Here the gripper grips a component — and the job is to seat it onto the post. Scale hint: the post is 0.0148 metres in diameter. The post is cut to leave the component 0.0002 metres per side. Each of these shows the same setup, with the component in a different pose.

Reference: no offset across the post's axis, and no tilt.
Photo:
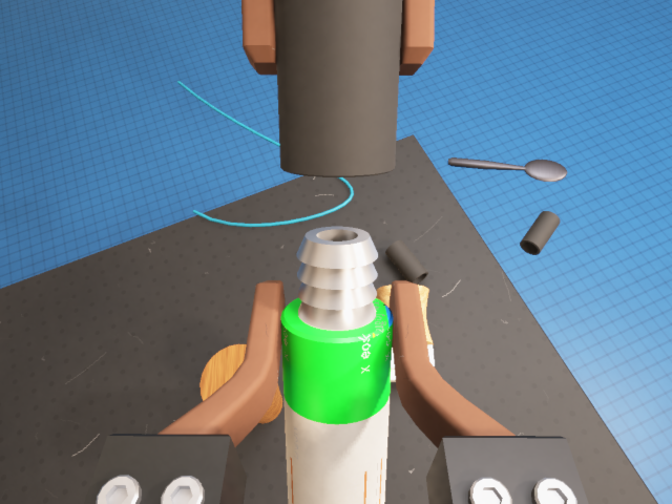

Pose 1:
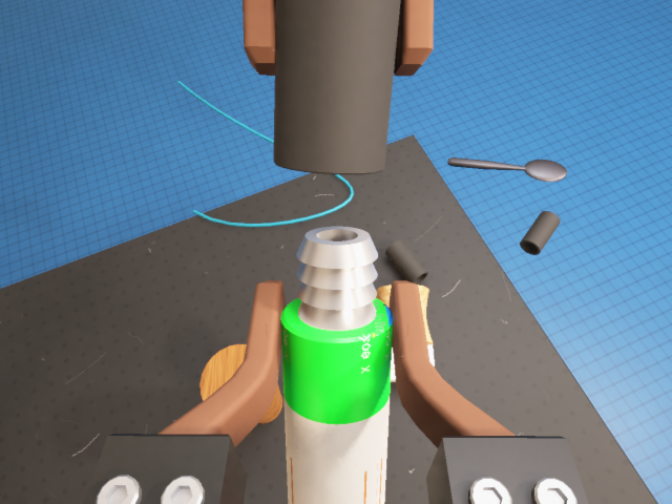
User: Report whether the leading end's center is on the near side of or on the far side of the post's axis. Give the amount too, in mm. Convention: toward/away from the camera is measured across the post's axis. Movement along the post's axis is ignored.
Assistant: far side, 2 mm
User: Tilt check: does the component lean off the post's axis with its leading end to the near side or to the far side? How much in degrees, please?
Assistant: near side, 0.2°
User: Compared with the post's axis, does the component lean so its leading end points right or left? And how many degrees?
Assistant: left, 3.4°
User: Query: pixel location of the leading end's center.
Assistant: [329, 165]
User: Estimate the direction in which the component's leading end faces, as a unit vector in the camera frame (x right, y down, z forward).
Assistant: [-0.06, 0.95, 0.32]

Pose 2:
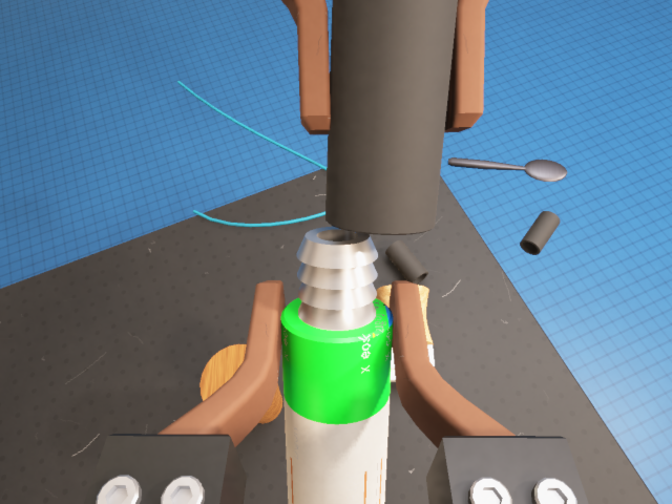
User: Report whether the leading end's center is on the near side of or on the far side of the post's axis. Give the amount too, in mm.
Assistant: far side, 1 mm
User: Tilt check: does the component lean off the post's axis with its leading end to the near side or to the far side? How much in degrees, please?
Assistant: near side, 3.0°
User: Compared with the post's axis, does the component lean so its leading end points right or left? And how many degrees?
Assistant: left, 1.9°
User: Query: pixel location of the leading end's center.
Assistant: [379, 222]
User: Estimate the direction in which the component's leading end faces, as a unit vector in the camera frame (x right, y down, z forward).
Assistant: [-0.04, 0.96, 0.28]
